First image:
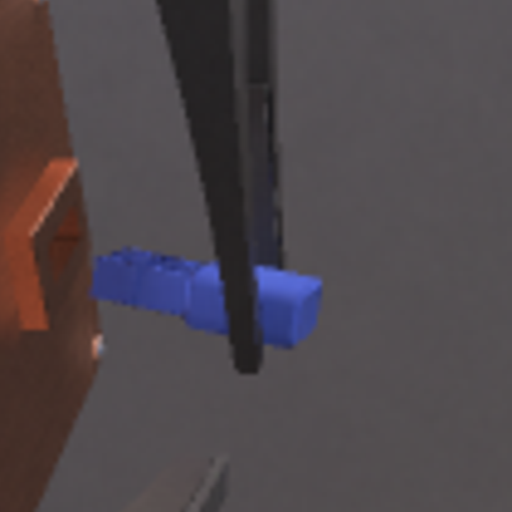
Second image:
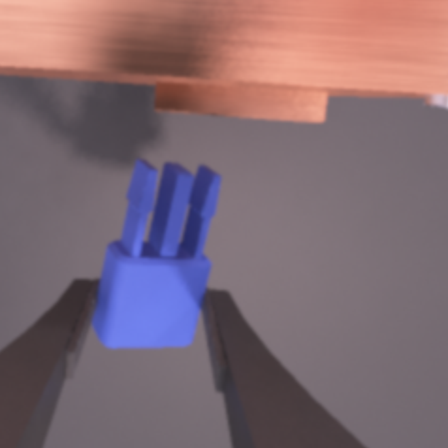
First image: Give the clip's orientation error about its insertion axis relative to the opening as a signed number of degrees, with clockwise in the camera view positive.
24°

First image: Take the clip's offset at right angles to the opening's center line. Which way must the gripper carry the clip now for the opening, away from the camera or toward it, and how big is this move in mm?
Away from the camera, 7.8 mm.

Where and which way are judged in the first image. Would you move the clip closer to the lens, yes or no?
No

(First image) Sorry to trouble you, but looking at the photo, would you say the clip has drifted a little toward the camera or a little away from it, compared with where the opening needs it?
toward

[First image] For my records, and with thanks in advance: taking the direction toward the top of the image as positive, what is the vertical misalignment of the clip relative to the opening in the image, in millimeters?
-5.1 mm

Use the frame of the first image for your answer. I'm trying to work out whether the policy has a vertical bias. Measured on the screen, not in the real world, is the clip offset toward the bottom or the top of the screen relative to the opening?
Bottom

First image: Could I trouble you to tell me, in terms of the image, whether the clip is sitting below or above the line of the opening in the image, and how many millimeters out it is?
Below, 5.1 mm

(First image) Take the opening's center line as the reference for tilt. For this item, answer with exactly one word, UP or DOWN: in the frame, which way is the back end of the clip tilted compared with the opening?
DOWN

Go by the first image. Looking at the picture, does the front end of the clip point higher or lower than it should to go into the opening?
higher

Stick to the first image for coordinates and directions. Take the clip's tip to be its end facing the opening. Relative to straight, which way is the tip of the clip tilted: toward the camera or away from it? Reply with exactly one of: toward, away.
away

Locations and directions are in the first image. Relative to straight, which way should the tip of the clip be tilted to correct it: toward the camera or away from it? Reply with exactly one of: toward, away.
toward

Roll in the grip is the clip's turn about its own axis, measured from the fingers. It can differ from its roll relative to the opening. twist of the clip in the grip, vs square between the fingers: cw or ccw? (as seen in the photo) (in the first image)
cw
